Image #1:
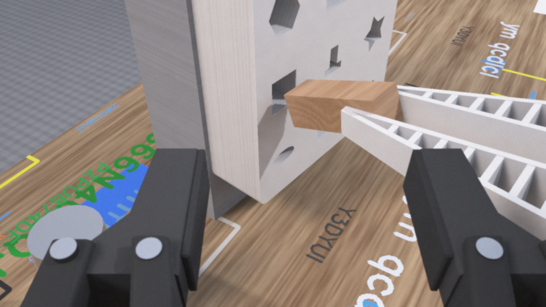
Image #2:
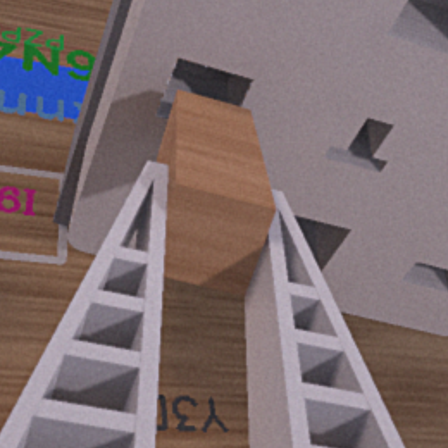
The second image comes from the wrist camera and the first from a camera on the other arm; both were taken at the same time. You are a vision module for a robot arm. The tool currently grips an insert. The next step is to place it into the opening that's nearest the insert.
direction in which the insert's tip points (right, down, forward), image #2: [-0.03, -0.36, 0.93]
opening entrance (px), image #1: [284, 92]
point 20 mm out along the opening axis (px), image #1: [318, 108]
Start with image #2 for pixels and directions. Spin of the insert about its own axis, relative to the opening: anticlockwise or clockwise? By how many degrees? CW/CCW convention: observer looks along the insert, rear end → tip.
2 deg anticlockwise
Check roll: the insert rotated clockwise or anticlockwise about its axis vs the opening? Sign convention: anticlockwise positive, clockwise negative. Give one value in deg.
+2
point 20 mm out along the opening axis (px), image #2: [199, 159]
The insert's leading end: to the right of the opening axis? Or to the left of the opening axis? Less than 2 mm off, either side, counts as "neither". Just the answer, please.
neither
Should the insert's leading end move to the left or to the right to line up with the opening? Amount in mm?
0 mm
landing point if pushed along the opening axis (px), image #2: [204, 107]
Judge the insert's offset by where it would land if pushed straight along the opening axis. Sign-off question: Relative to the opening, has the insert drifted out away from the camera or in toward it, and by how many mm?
Out away from the camera, 3 mm
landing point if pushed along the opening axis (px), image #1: [285, 96]
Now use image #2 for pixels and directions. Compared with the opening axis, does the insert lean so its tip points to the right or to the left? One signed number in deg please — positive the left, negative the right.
+3
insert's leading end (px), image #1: [300, 103]
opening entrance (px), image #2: [203, 98]
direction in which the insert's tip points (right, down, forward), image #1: [-0.66, -0.14, 0.74]
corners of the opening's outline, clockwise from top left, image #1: [272, 84], [296, 69], [295, 100], [272, 115]
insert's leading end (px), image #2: [203, 134]
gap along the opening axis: 9 mm
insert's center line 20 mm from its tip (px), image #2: [206, 170]
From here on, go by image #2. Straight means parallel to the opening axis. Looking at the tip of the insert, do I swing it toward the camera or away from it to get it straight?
Toward
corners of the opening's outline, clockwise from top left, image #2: [178, 58], [252, 80], [226, 134], [156, 115]
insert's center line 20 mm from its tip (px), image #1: [332, 105]
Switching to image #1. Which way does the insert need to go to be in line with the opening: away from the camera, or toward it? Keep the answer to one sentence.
It needs to go toward the camera.
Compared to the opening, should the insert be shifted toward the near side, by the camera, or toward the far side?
Toward the near side, 3 mm.
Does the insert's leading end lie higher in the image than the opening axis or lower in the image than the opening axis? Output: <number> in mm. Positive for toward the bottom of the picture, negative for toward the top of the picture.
+1
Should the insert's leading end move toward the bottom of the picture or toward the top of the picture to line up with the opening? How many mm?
1 mm up
